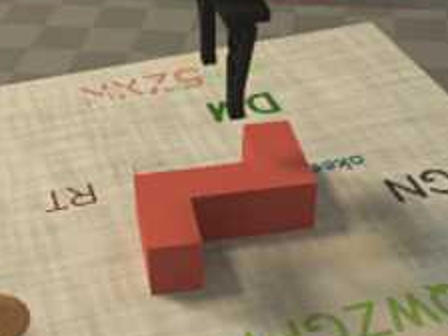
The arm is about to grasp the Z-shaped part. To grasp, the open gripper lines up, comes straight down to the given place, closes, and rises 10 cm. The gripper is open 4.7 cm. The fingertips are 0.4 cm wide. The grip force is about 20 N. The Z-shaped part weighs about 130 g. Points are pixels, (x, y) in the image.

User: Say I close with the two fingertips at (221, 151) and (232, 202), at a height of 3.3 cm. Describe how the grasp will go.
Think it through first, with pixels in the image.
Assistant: Way in: clear.
Between the pads: nothing. They close 0.3 cm short of it.
Answer: The fingers miss it, and close on air.
